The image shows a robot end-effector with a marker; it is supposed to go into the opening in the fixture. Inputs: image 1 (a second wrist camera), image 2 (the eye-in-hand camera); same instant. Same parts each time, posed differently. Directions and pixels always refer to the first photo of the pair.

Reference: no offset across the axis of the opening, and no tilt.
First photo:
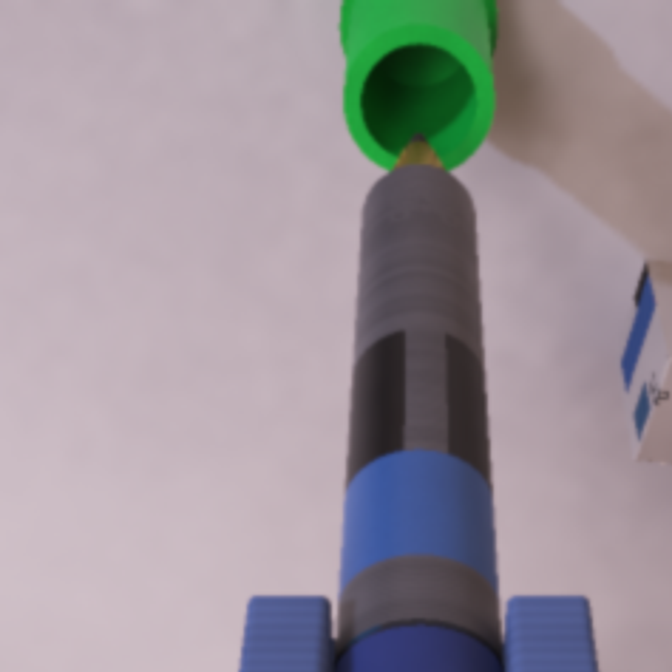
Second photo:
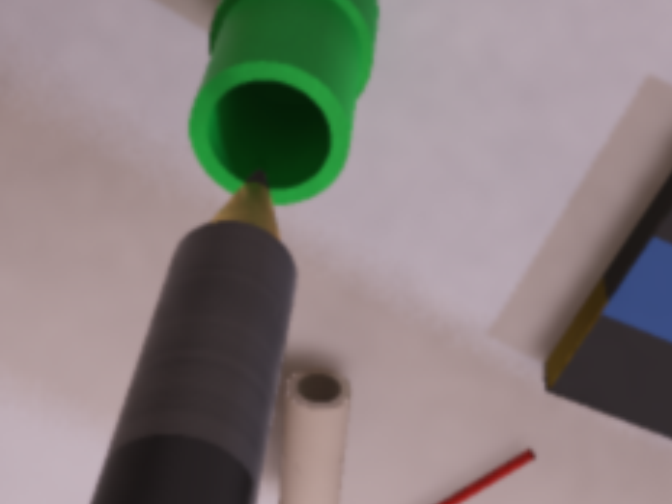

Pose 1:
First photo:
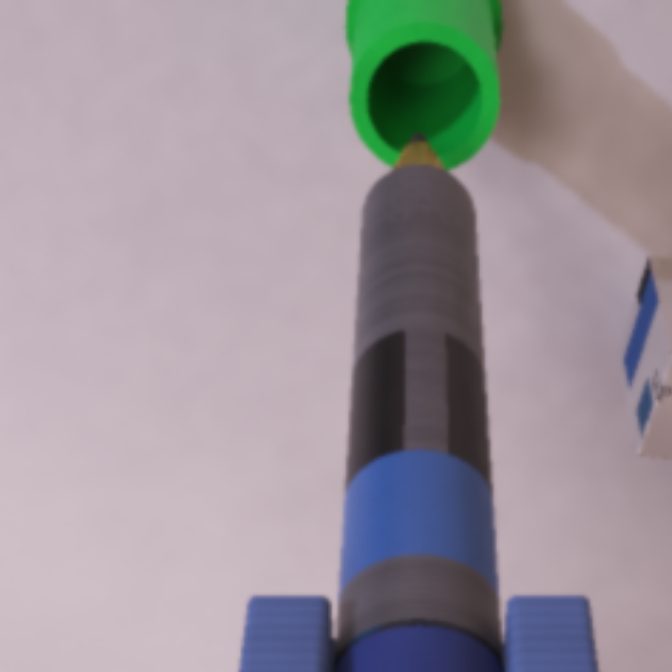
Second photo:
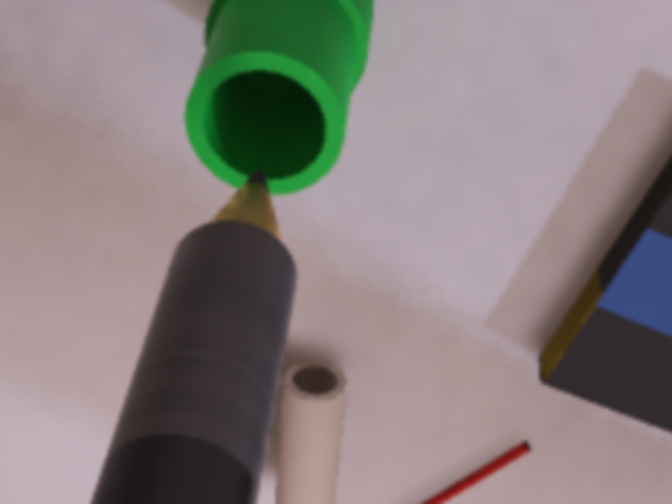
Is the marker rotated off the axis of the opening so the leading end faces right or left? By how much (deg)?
0.0°

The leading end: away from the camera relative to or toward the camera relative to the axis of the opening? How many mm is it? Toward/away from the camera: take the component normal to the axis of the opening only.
toward, 0.6 mm

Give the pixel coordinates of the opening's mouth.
(424, 102)

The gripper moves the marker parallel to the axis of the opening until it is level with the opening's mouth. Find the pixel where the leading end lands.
(418, 98)

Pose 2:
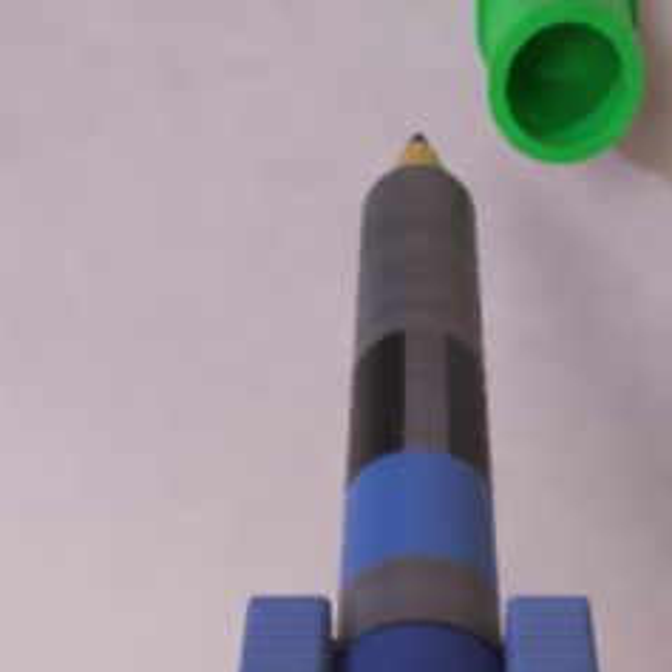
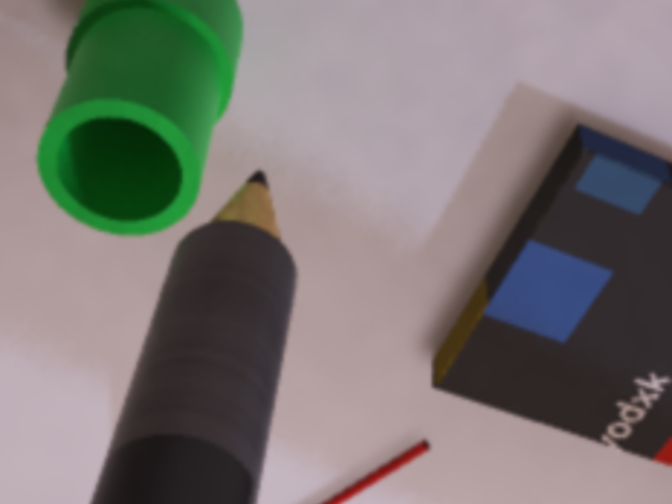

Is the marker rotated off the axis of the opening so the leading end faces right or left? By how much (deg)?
left, 1.8°

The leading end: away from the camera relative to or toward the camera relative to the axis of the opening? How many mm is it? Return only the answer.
away, 3.3 mm

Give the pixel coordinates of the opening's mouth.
(565, 86)

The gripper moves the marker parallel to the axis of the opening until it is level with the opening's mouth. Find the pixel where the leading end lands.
(420, 113)

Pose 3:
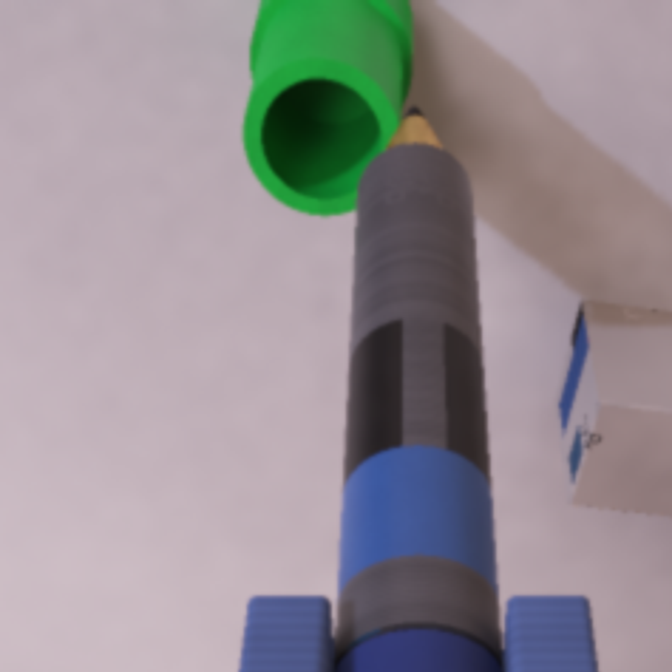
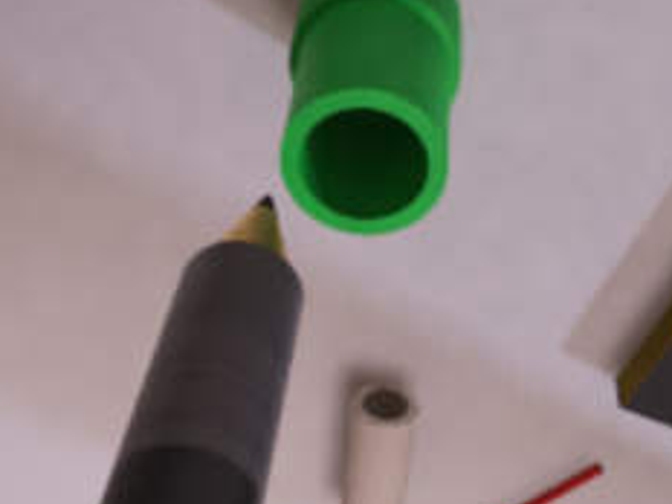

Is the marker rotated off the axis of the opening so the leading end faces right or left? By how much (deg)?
left, 0.7°

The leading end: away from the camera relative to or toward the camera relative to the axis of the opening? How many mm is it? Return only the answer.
toward, 6.9 mm

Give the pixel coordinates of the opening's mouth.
(321, 140)

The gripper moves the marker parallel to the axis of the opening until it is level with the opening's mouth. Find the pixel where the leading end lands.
(414, 108)
